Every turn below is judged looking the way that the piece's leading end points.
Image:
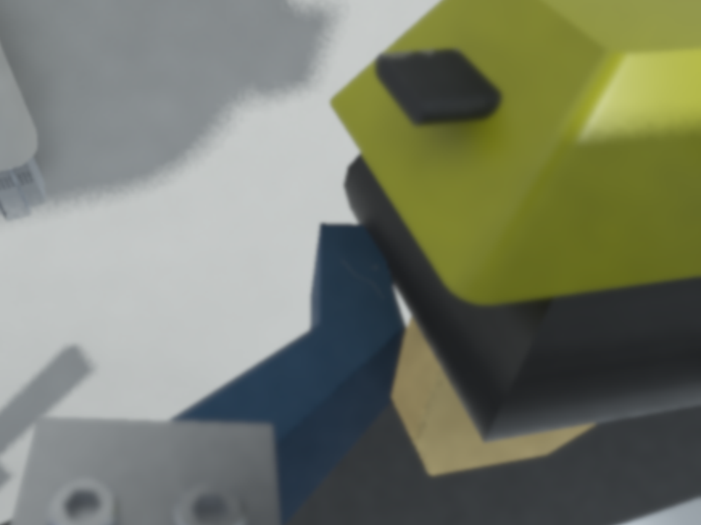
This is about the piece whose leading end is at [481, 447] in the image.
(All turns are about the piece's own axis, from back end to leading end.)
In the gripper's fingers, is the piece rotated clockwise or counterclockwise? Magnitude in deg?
14 degrees counterclockwise
